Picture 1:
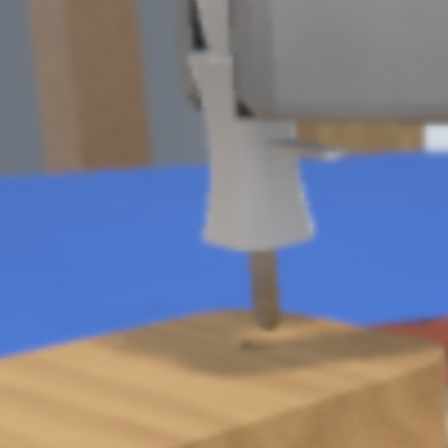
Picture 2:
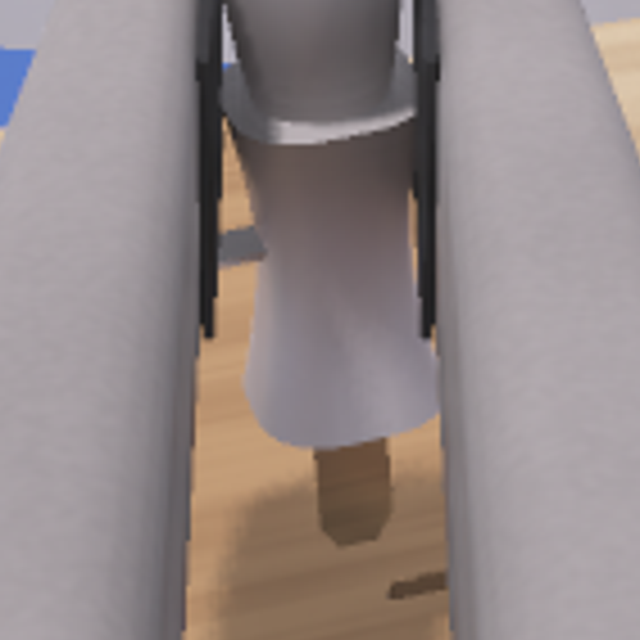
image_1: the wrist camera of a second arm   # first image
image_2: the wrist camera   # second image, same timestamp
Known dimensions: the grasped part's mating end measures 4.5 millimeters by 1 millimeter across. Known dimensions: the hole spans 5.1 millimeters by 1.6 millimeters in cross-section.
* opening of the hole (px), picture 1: (256, 346)
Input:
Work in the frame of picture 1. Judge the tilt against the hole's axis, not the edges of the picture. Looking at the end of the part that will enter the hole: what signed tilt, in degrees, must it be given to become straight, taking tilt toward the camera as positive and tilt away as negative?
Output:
4.4°
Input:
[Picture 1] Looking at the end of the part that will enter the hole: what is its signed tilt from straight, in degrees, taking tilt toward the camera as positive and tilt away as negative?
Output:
-4.4°
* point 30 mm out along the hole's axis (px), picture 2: (433, 162)
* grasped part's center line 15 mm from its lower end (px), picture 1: (257, 202)
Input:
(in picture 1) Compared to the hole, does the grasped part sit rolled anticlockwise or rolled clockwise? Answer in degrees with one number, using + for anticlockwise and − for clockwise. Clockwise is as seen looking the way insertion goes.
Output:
-2.1
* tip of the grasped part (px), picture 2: (356, 541)
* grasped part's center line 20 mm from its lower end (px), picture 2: (334, 259)
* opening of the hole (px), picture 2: (426, 582)
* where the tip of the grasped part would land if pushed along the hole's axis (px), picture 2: (356, 579)
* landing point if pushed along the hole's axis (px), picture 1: (267, 354)
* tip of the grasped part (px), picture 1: (266, 329)
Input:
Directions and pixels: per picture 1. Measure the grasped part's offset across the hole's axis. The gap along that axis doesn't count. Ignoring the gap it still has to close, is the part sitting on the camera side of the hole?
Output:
Yes
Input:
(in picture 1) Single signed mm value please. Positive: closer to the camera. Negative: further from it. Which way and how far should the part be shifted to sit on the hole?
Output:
-4.0
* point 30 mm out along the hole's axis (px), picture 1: (238, 89)
